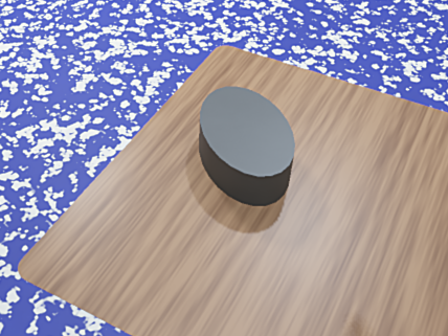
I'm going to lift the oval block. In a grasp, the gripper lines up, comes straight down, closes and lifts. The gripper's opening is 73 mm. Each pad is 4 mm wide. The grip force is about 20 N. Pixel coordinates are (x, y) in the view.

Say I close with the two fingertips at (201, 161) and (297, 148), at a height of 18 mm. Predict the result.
It's held firmly, and lifts cleanly.
